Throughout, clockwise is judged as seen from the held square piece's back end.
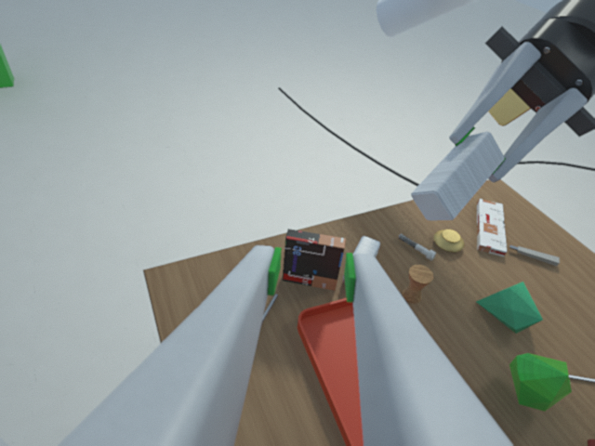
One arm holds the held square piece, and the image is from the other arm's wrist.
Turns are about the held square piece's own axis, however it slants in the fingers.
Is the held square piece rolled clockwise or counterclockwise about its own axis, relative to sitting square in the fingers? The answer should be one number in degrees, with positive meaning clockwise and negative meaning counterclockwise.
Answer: -19

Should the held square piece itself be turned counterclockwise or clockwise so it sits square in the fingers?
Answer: Clockwise
